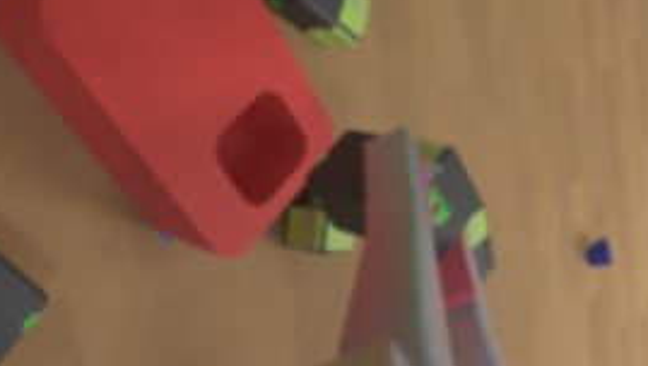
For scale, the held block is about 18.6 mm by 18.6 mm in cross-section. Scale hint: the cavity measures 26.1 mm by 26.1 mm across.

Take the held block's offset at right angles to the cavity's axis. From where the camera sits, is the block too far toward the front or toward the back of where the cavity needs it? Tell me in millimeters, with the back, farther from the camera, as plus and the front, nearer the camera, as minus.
-2.6 mm
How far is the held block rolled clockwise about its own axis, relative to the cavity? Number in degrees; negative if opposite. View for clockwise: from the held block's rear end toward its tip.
0
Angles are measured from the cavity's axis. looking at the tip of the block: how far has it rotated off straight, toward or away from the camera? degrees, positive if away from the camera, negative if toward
+4°
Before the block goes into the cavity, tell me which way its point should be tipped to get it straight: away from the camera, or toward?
Toward
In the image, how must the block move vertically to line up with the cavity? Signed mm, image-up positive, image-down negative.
+3.3 mm
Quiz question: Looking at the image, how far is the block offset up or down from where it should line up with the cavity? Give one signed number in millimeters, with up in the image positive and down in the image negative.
-3.3 mm
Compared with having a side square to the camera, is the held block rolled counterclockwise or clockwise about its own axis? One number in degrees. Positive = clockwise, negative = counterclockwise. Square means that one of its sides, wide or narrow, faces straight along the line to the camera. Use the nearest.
35
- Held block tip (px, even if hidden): [341, 179]
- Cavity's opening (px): [263, 148]
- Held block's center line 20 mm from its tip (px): [402, 193]
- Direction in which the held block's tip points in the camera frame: [-0.71, -0.04, 0.70]
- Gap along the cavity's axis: 33.6 mm
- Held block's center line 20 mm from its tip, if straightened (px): [405, 194]
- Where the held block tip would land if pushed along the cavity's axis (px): [253, 158]
